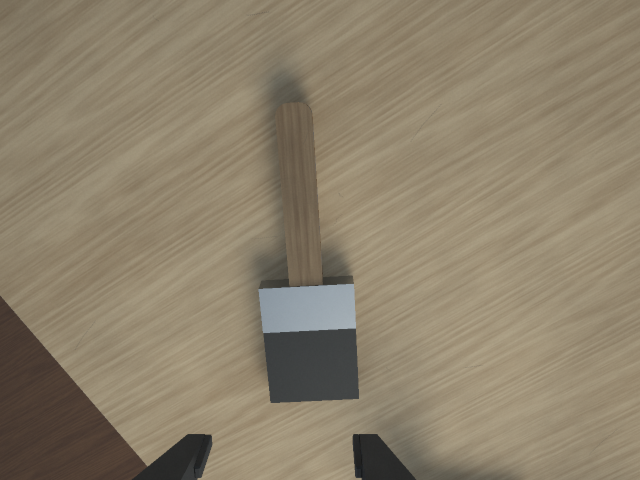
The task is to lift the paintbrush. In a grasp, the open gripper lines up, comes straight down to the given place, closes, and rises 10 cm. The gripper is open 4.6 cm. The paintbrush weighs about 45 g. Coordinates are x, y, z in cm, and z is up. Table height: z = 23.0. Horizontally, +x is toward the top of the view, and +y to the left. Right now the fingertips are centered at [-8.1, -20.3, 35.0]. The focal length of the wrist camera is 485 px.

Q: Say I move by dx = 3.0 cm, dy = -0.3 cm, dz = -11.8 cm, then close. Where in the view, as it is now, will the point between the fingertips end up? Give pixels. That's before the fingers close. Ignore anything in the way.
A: [305, 247]

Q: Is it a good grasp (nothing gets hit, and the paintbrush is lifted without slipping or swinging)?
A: Yes

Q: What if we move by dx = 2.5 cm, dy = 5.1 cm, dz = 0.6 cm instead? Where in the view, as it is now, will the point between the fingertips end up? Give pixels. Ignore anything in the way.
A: [112, 381]

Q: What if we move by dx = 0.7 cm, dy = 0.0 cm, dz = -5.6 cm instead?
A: [293, 338]

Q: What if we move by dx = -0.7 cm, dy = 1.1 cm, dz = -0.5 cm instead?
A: [252, 446]

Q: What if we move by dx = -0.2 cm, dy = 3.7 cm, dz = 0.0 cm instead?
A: [169, 443]

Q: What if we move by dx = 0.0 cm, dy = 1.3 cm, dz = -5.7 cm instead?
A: [263, 352]

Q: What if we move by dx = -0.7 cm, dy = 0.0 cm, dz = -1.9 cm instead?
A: [287, 421]
